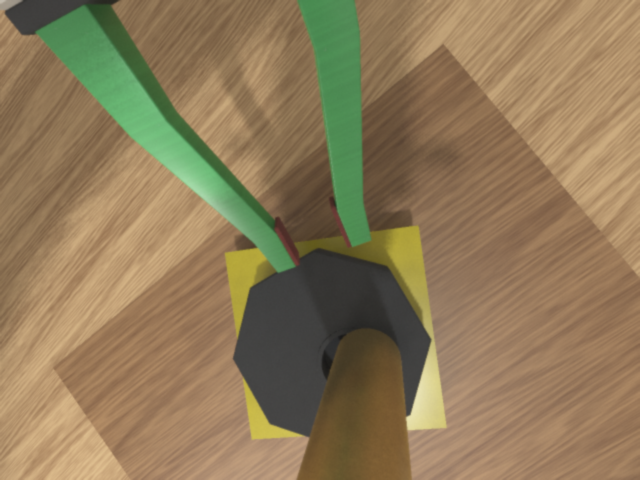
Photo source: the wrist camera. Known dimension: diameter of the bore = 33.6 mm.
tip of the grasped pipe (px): [367, 358]
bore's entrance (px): [352, 364]
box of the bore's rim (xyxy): [321, 333, 384, 395]
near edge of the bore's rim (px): [352, 333]
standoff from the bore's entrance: 4.6 mm
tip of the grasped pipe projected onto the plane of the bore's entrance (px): [367, 355]
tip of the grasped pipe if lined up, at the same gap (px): [352, 368]
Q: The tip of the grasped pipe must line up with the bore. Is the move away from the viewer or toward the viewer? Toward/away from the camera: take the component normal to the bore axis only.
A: away
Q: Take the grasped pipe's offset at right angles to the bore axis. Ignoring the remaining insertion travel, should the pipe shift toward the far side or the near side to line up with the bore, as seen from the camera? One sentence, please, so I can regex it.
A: It should shift toward the far side.
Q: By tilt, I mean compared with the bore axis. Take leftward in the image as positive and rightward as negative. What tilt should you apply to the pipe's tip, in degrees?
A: 4°
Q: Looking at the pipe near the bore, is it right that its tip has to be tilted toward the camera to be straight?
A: No
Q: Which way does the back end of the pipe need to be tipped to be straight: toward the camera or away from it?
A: The back end needs to be tipped toward the camera.
